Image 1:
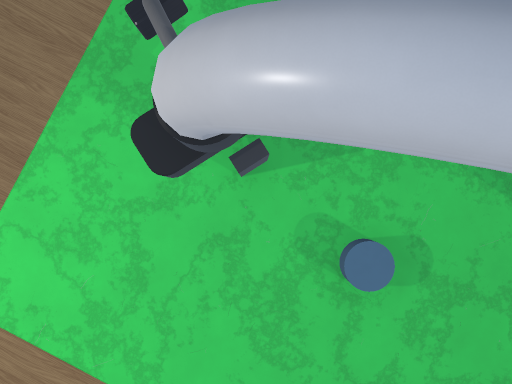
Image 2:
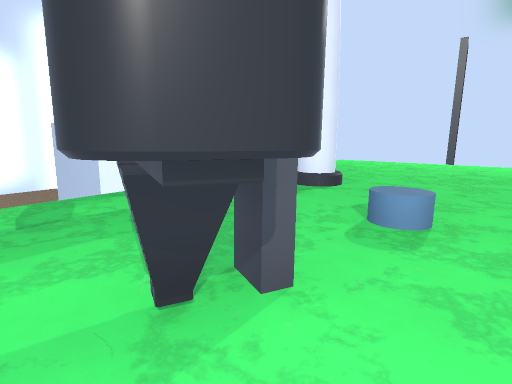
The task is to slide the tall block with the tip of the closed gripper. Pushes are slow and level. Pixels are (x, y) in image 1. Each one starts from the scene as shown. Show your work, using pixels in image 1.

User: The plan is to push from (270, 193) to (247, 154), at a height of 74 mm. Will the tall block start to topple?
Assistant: Center of mass: (249, 159)
The push is 74 mm up, and the edge of the base is 9 mm past the center of mass.
Tipping takes table friction over about 0.1, and most tables have more.
Answer: Yes.

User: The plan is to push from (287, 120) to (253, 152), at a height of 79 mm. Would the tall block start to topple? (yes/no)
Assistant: Center of mass: (249, 159)
The push is 79 mm up, and the edge of the base is 18 mm past the center of mass.
Tipping takes table friction over about 0.2, and most tables have more.
Answer: yes
